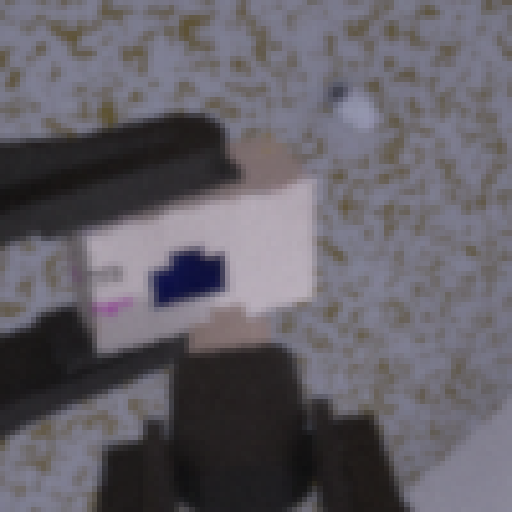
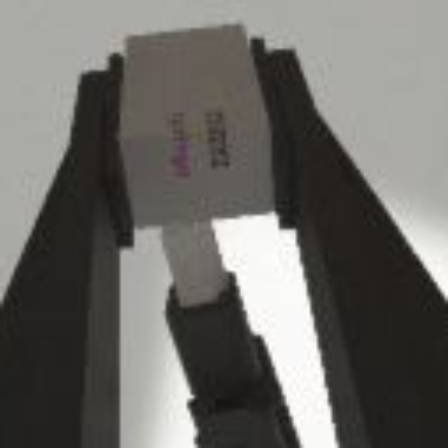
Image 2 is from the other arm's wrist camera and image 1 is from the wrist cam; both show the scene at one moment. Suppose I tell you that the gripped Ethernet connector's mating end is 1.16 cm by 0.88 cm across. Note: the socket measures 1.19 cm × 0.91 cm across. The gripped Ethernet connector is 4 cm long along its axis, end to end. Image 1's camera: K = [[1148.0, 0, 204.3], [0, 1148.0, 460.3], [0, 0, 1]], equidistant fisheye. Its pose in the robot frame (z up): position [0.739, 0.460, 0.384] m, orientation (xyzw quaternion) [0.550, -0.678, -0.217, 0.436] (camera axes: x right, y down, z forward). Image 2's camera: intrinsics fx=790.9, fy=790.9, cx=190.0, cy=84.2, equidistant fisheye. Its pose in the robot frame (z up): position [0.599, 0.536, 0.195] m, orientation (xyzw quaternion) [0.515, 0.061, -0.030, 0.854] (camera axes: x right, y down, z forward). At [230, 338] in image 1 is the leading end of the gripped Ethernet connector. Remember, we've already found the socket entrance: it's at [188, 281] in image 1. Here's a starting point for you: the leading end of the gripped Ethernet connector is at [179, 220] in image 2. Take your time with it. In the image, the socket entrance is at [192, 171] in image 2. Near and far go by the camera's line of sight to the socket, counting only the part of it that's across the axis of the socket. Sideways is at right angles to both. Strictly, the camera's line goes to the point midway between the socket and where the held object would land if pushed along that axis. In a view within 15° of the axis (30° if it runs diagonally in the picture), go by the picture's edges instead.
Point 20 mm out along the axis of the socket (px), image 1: [236, 353]

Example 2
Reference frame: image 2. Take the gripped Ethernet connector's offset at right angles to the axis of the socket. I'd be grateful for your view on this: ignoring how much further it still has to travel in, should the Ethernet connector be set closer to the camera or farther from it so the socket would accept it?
closer

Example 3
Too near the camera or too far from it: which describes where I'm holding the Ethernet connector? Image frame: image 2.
Too far from it.
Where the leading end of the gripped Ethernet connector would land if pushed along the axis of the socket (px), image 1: [203, 297]

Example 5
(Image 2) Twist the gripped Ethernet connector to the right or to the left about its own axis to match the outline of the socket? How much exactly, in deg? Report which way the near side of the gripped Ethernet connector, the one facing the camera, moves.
Right, 2°

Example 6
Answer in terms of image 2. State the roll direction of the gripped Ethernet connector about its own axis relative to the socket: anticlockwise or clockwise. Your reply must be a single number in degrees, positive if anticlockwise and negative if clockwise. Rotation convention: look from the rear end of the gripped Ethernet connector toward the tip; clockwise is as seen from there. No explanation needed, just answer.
2
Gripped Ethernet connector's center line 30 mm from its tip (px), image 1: [242, 450]
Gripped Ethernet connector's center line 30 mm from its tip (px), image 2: [220, 356]
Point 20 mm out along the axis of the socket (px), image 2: [203, 258]
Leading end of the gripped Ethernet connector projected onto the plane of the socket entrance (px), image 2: [171, 166]

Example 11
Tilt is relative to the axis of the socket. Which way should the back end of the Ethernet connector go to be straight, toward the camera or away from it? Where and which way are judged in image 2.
Away from the camera, by 18°.

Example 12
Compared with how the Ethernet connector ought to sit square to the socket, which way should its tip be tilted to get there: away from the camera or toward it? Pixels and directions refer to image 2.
Toward it
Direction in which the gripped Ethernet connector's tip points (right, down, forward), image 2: [-0.26, -0.95, -0.17]
